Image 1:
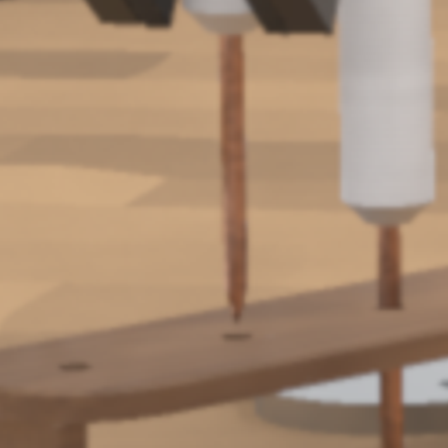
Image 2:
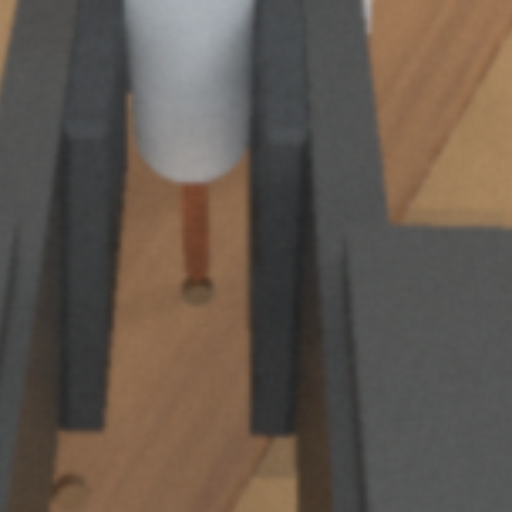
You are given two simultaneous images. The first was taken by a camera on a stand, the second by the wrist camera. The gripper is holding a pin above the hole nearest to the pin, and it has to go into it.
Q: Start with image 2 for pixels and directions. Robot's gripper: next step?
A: It's lined up and straight, so guide it straight in.
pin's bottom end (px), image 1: (237, 322)
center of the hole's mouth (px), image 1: (236, 336)
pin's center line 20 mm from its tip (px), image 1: (232, 80)
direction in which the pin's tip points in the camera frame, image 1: [0.02, 0.98, 0.22]
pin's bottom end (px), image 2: (197, 280)
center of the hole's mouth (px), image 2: (197, 290)
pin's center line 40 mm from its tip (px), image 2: (189, 24)
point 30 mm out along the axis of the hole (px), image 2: (191, 113)
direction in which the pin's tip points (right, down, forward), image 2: [-0.02, 0.61, 0.80]
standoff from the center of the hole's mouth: 1.1 mm
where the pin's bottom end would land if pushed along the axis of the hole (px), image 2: (197, 286)
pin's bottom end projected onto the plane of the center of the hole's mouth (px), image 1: (237, 335)
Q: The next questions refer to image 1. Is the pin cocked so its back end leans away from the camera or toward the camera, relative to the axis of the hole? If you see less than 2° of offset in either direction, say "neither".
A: neither
